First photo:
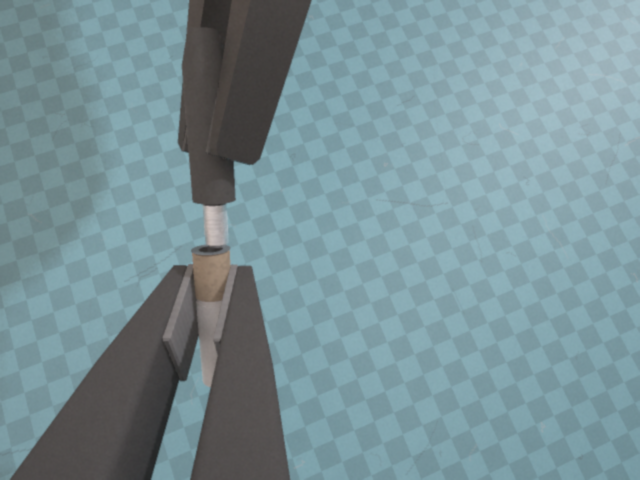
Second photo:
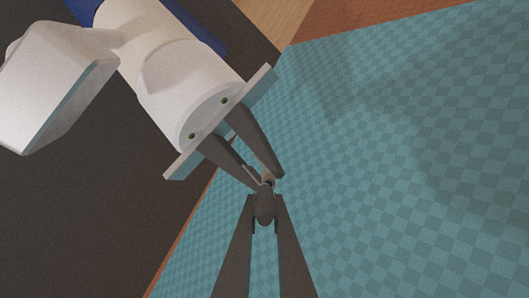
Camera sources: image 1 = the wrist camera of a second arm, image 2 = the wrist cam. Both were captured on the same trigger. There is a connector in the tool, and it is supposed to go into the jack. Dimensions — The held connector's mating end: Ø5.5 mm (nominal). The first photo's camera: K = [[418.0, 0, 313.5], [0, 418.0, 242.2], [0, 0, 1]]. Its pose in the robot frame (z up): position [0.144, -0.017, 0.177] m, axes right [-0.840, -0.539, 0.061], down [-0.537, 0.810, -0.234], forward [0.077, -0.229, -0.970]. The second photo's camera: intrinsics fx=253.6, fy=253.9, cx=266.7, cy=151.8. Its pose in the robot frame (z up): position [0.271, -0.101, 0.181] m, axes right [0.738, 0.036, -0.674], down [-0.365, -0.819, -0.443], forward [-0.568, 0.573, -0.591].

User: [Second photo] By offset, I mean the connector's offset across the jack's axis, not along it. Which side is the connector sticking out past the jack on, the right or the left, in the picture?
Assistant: left
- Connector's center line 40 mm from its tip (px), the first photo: [205, 67]
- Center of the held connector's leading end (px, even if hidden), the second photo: [264, 186]
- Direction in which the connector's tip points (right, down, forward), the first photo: [0.00, 0.96, 0.28]
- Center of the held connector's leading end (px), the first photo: [217, 245]
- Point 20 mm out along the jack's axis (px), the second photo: [268, 196]
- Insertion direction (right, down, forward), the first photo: [0.00, 0.96, 0.28]
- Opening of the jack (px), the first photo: [210, 249]
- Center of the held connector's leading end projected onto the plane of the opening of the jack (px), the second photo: [264, 185]
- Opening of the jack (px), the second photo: [268, 184]
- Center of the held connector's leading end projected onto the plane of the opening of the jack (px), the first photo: [217, 250]
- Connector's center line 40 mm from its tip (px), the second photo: [264, 213]
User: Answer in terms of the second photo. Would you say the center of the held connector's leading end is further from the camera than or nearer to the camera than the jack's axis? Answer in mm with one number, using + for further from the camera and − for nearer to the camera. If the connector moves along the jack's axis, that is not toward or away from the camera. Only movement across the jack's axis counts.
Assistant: 1
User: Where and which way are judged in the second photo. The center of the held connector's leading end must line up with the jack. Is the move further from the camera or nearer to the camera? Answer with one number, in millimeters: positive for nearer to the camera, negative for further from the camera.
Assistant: 1
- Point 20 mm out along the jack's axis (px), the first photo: [205, 166]
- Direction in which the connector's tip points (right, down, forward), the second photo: [-0.01, -0.19, 0.98]
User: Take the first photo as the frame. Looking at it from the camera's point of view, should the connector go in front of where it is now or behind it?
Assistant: behind
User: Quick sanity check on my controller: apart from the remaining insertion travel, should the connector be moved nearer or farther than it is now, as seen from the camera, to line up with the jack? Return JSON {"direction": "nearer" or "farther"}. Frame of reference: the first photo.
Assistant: {"direction": "farther"}
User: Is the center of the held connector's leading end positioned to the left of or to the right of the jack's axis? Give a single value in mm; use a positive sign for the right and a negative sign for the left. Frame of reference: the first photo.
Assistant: 2
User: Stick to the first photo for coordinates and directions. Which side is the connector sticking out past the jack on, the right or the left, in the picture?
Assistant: right
